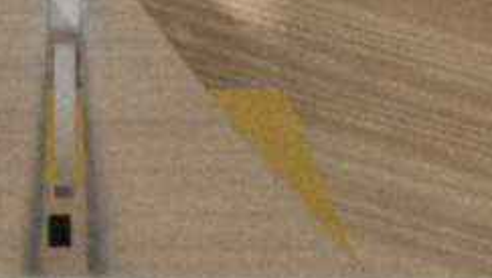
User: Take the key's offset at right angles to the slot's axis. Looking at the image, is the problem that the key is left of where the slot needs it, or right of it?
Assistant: It's right of it.
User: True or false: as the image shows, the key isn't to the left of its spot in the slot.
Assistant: True
